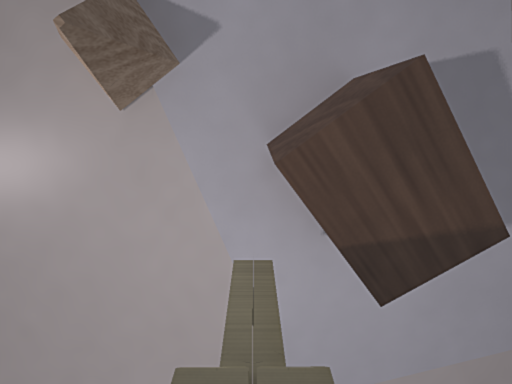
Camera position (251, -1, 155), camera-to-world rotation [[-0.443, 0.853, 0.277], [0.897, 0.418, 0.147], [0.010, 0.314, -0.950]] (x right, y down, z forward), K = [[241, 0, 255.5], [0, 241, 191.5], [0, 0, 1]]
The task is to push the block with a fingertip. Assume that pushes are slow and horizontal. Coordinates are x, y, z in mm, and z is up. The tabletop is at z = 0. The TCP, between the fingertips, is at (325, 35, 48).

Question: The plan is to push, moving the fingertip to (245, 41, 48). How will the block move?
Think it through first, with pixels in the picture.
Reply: The push goes from (253, 275) to (345, 142).
In the picture, it goes mostly up.
The center of mass is at (366, 181). Projected to the push's height, it's at (382, 191).
The push's line passes left of the center of mass.
Pushing up, left of the center of mass, turns it clockwise.
Answer: It slides, and turns clockwise by about 40° (seen from above).

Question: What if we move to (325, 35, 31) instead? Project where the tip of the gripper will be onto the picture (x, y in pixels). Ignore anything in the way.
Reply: (253, 257)

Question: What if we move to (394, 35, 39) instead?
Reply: (205, 348)
